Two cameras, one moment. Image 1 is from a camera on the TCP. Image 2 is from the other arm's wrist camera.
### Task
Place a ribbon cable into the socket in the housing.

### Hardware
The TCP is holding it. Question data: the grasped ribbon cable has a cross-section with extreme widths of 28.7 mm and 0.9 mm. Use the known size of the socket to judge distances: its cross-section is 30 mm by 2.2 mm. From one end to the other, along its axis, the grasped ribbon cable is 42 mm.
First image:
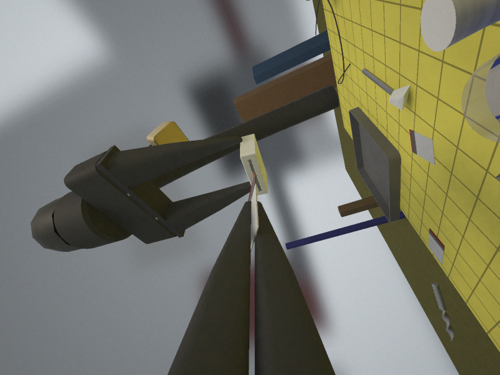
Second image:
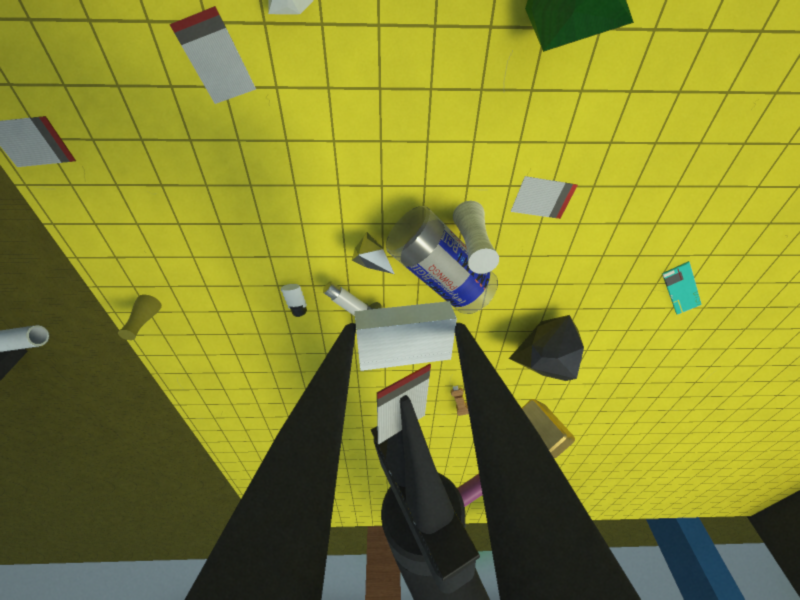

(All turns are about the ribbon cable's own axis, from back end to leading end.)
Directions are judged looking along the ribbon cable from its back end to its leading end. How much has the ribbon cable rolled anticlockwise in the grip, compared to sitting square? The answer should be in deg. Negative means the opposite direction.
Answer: -8.3

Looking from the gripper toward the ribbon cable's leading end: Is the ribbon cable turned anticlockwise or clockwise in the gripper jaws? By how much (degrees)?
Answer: 8.3 degrees clockwise

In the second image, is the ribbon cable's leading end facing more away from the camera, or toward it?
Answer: Toward

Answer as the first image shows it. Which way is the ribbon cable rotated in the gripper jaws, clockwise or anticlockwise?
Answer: Clockwise

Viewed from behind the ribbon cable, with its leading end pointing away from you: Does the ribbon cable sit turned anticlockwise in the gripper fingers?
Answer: No
